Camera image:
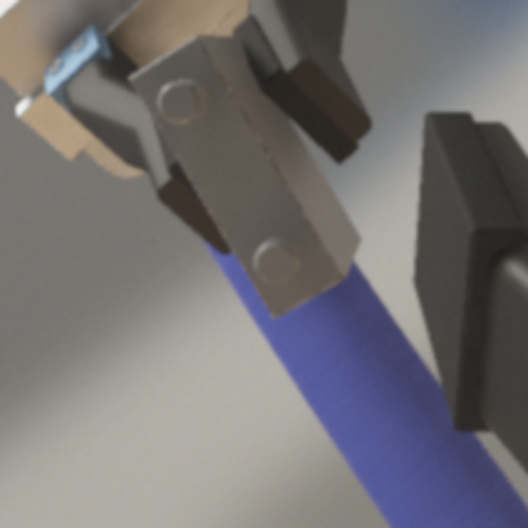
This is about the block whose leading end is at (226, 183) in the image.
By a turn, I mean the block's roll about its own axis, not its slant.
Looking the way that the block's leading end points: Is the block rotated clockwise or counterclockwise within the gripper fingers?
Counterclockwise
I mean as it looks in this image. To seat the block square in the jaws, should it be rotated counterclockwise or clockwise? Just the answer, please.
Counterclockwise
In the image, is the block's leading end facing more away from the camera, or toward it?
Toward
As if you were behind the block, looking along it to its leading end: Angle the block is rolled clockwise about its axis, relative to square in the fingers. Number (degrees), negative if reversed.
-11
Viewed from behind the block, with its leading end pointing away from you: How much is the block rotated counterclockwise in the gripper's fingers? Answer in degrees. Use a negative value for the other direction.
11
